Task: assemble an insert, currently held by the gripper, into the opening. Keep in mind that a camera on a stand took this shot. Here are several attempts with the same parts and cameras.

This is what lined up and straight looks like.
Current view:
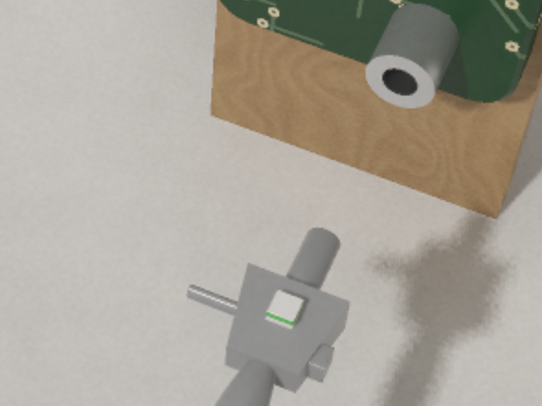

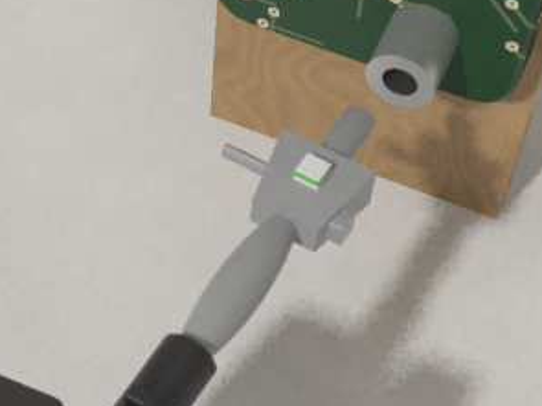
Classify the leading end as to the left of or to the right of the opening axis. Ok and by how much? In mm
Left, 2.6 mm
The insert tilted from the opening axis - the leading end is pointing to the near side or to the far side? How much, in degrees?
Far side, 1 degree
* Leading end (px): [360, 119]
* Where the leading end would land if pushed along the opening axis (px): [388, 61]
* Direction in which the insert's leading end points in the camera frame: [0.51, -0.66, 0.56]

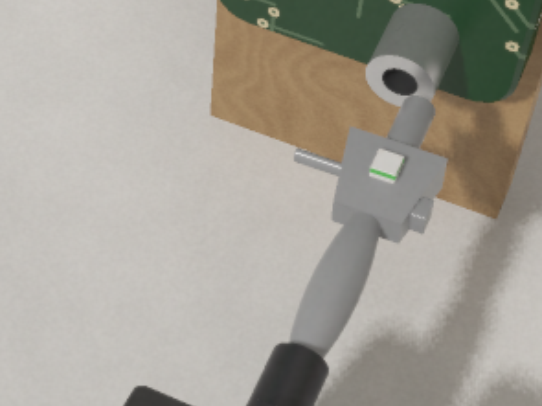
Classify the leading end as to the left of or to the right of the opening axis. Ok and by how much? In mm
Right, 3.9 mm
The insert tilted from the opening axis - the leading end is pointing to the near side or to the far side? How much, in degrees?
0 degrees
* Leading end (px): [419, 107]
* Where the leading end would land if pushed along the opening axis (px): [425, 93]
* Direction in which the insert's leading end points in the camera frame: [0.40, -0.73, 0.56]

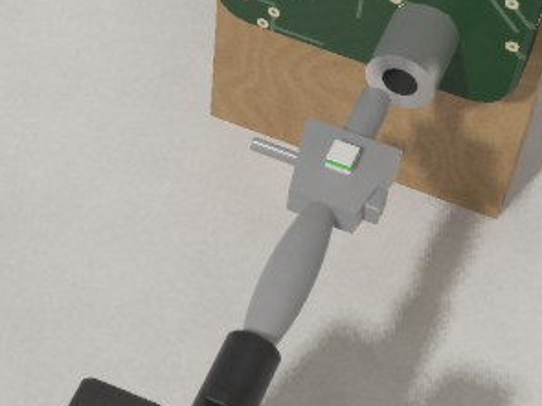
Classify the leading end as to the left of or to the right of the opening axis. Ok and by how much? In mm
Left, 1.9 mm
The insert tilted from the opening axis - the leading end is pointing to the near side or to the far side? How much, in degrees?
0 degrees
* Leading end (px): [376, 98]
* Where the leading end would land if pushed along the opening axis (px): [382, 85]
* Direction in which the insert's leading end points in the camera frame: [0.40, -0.73, 0.56]

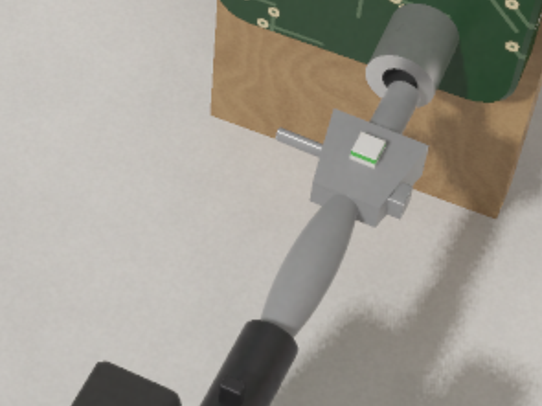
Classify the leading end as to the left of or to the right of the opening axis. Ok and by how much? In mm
Right, 1.2 mm
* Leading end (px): [404, 92]
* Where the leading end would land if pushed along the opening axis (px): [408, 84]
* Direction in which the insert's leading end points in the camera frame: [0.43, -0.72, 0.55]
